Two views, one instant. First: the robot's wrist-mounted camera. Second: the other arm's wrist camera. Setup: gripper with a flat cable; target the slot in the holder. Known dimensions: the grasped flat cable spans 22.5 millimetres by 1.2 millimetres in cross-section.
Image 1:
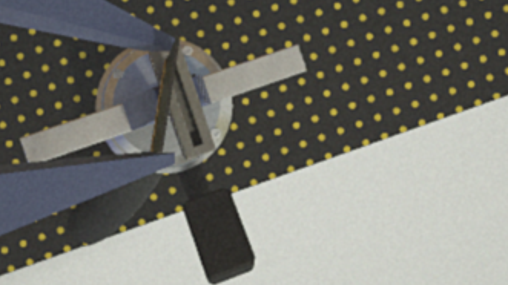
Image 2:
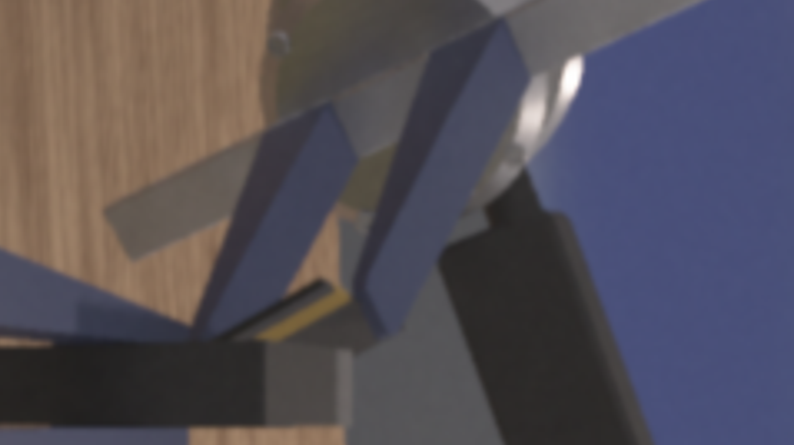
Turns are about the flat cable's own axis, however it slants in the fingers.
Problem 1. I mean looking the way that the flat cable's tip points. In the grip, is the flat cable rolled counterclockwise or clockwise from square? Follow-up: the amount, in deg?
clockwise, 8 degrees
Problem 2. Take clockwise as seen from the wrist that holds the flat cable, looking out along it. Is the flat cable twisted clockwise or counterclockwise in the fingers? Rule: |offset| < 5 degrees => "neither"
clockwise
